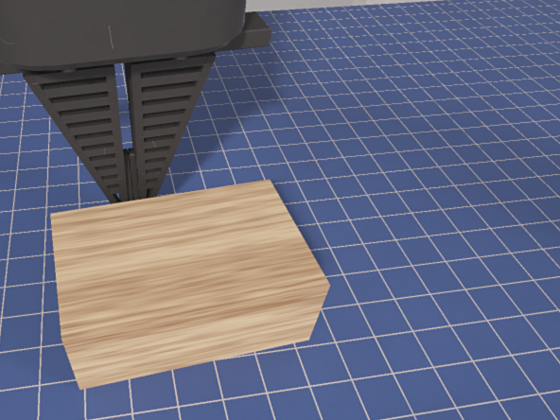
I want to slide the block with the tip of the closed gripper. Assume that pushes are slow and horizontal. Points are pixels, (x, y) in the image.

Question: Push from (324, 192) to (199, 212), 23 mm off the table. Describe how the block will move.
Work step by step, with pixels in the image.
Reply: In the image, it goes mostly left.
The center of mass is at (181, 277). Projected to the push's height, it's at (181, 266).
The push's line passes above the center of mass.
Pushing left, above the center of mass, turns it counterclockwise.
Answer: It slides, and turns counterclockwise by about 25° (seen from above).
